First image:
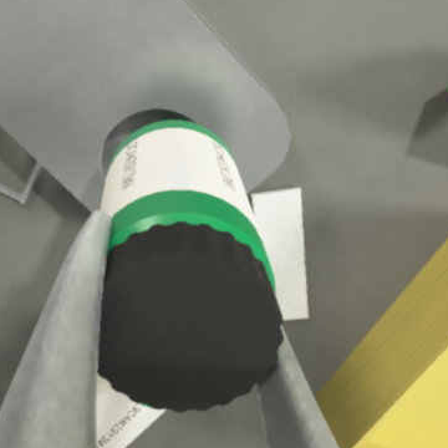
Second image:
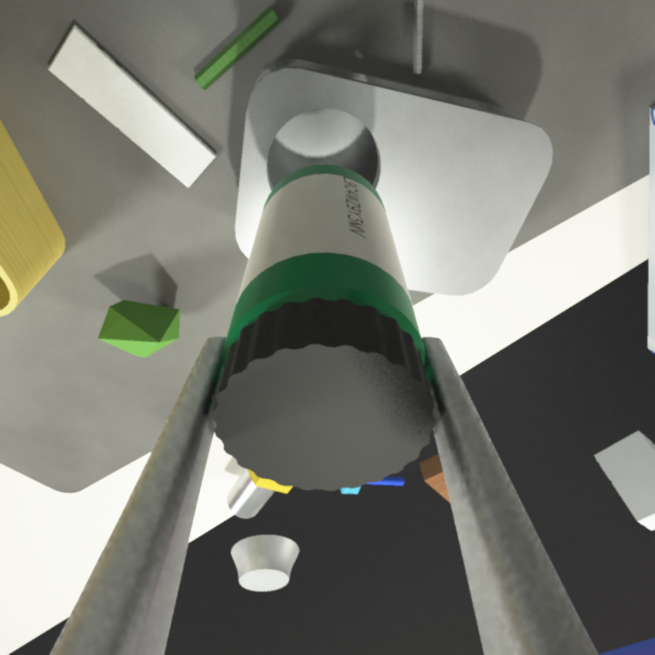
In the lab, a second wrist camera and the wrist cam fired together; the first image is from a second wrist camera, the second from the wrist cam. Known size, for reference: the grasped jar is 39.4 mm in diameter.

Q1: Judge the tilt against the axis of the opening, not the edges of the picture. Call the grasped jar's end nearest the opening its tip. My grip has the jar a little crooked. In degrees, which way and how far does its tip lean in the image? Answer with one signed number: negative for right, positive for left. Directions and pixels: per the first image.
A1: 4°

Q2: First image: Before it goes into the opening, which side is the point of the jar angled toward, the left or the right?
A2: It's angled toward the left.

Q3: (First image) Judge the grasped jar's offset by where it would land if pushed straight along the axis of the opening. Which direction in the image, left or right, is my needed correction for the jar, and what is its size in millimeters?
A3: Left, 5.3 mm

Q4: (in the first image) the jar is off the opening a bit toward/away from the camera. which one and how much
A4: toward, 5.9 mm

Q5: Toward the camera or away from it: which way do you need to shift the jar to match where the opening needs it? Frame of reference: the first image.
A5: Away
